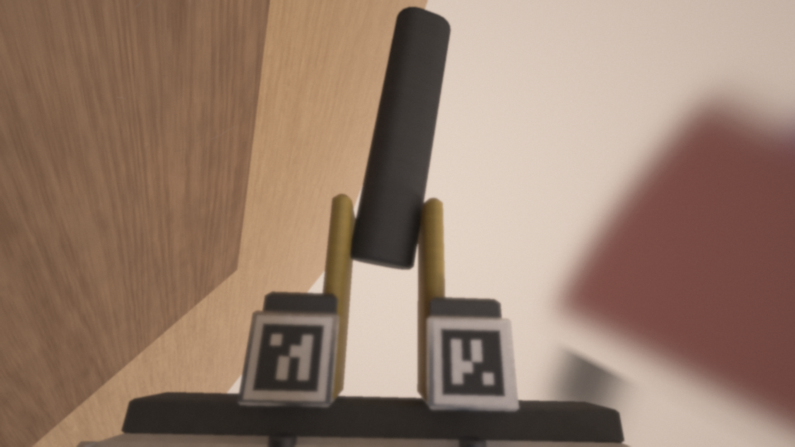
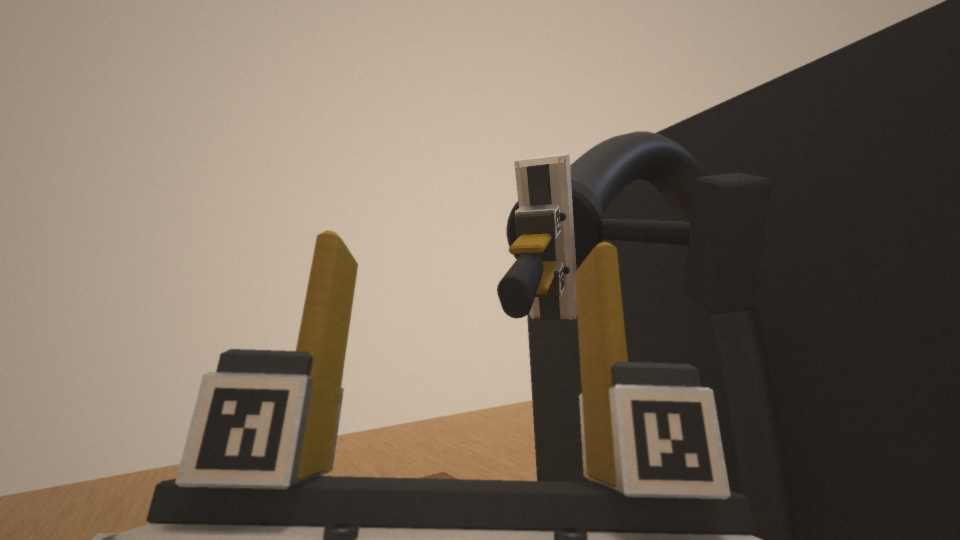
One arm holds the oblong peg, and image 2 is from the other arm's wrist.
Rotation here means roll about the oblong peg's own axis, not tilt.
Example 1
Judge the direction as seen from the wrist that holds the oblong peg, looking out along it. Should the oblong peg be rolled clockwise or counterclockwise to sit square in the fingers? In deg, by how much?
13° counterclockwise
